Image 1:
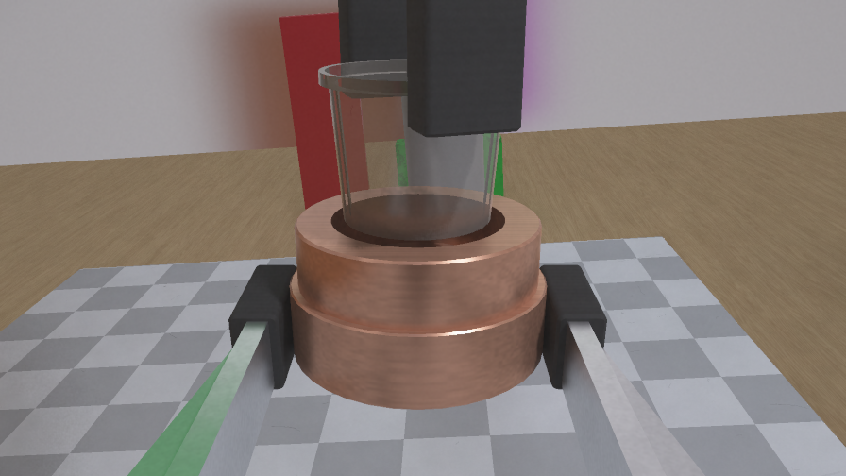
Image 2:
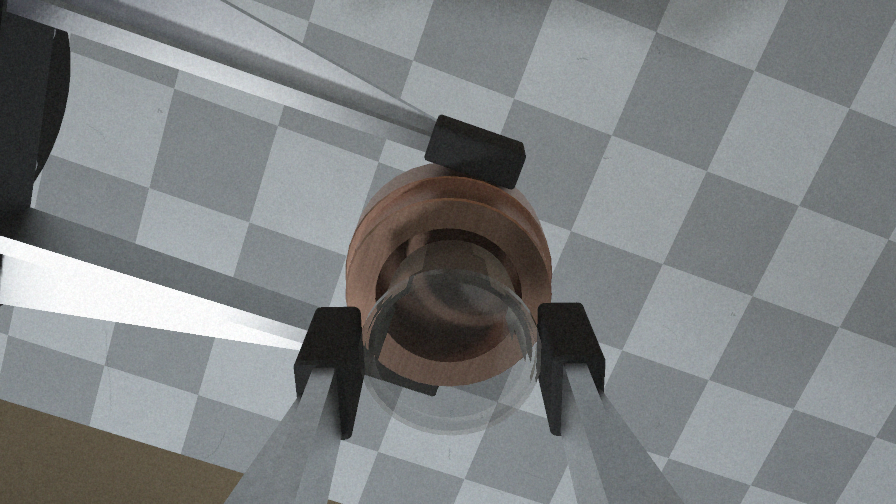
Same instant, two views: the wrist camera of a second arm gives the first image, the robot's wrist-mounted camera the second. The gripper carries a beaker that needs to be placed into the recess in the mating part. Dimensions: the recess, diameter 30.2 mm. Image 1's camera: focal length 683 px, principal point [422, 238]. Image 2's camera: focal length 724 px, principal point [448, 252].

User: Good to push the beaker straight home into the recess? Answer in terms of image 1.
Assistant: Yes. It's lined up and straight, so push it straight in.
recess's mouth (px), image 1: [418, 217]
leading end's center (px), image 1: [417, 215]
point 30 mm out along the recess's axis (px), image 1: [417, 37]
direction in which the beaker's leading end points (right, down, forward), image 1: [0.00, 0.94, 0.34]
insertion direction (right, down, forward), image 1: [0.00, 0.94, 0.33]
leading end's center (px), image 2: [451, 298]
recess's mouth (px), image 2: [448, 297]
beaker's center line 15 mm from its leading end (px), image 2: [450, 331]
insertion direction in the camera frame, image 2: [0.00, -0.35, 0.93]
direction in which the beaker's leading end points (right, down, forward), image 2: [0.01, -0.36, 0.93]
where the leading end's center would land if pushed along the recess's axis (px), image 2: [451, 297]
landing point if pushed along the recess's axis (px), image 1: [417, 216]
